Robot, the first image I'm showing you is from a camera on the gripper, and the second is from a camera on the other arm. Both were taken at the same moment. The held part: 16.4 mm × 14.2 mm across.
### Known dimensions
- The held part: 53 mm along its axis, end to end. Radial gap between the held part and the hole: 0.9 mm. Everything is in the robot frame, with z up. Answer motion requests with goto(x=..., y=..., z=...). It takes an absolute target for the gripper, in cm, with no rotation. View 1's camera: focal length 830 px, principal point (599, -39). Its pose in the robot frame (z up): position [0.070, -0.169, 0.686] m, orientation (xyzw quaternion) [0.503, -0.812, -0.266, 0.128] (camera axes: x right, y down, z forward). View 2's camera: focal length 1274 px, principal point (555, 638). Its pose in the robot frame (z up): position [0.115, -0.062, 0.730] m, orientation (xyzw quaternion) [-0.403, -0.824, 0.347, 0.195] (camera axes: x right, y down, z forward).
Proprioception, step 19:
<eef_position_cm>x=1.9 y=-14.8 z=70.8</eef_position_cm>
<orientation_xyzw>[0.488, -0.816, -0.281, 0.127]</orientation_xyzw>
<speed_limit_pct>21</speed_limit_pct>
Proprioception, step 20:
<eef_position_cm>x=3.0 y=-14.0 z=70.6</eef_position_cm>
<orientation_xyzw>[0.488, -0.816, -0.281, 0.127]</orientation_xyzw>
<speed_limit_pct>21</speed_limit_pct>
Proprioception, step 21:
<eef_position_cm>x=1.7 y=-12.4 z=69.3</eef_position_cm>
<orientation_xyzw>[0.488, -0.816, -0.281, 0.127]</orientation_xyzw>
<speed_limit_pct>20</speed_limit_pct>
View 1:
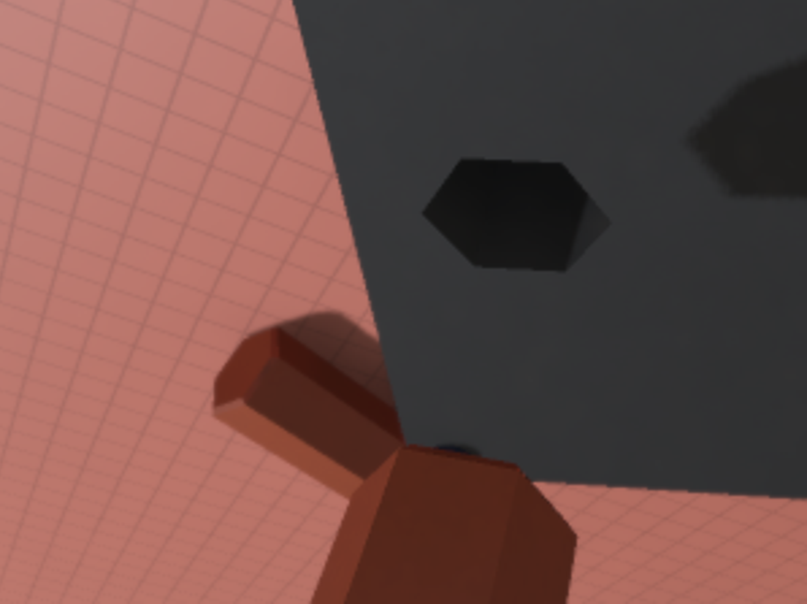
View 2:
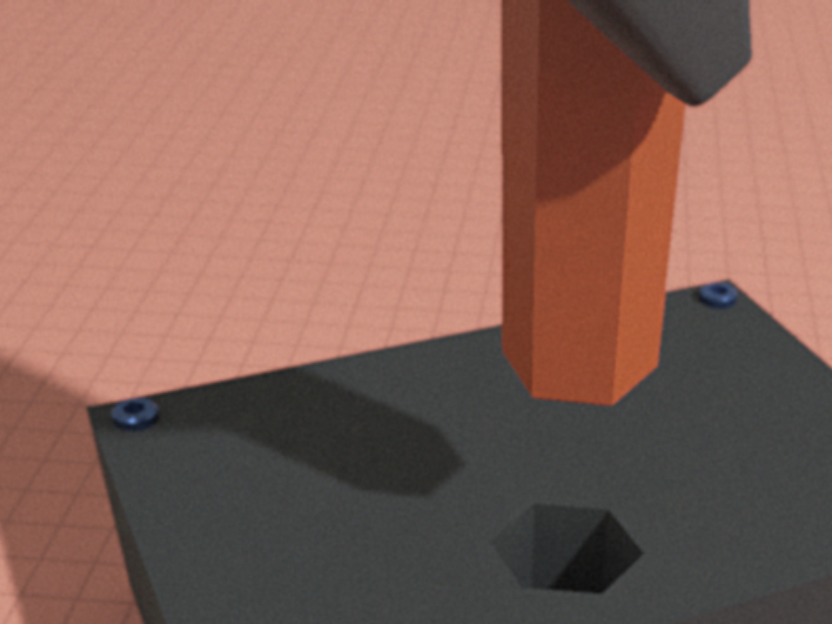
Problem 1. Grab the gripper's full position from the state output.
x=1.7 y=-12.4 z=69.3
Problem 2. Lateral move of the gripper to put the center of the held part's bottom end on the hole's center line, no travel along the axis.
goto(x=1.7, y=-12.4, z=69.3)
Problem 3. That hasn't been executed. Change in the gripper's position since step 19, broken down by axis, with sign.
x=-0.2 y=2.4 z=-1.5
